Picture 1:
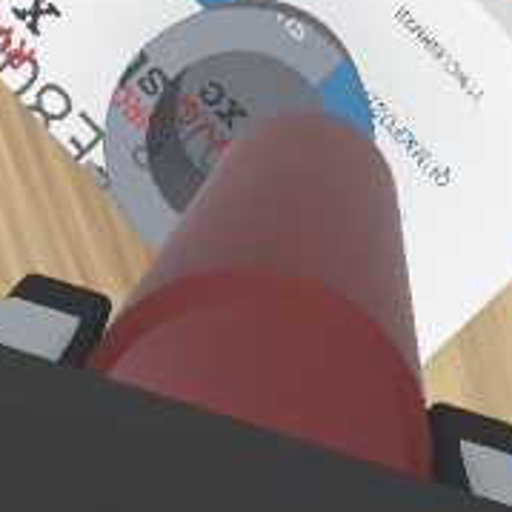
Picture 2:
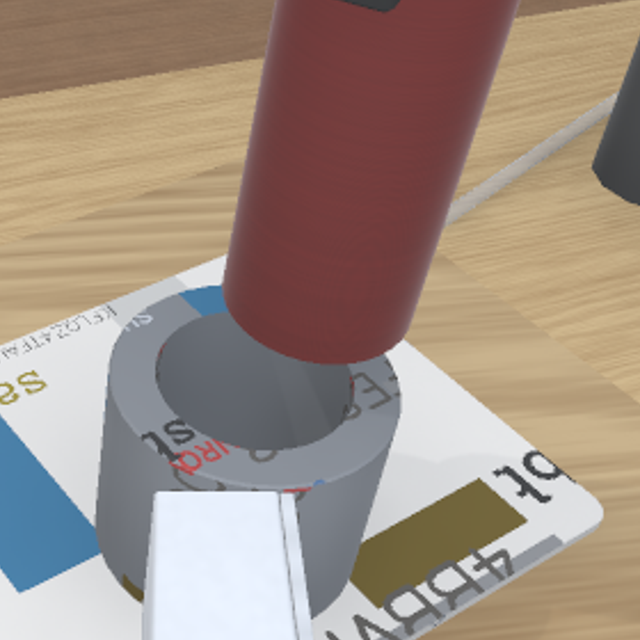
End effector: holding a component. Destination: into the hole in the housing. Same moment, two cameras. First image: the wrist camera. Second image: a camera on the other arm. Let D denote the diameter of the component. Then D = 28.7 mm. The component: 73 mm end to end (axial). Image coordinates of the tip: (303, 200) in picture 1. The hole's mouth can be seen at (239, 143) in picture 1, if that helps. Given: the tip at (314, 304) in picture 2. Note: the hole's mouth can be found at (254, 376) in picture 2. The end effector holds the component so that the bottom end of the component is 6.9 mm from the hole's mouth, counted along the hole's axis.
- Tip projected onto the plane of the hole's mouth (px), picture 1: (304, 189)
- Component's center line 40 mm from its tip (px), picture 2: (372, 83)
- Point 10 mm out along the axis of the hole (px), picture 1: (234, 156)
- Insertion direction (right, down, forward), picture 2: [-0.04, 0.73, 0.68]
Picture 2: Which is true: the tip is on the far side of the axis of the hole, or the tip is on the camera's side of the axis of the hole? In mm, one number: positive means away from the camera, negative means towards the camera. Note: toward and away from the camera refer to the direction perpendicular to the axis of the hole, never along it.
11
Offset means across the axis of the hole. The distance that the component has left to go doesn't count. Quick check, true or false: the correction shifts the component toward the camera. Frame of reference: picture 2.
True
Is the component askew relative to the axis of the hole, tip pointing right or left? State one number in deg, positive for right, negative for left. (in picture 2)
-1.3
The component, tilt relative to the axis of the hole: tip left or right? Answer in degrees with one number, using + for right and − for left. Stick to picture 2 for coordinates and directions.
-1.3
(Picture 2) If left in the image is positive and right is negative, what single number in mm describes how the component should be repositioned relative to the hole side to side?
+7 mm
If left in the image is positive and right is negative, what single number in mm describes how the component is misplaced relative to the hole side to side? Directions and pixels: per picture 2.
-7 mm
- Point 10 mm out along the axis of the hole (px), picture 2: (264, 327)
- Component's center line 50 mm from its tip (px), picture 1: (272, 337)
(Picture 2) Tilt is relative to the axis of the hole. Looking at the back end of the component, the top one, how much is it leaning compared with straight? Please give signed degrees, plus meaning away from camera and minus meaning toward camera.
-2.9°
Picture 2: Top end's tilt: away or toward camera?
toward
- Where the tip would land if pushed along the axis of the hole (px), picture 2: (306, 338)
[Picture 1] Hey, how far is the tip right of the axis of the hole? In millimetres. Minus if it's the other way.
10
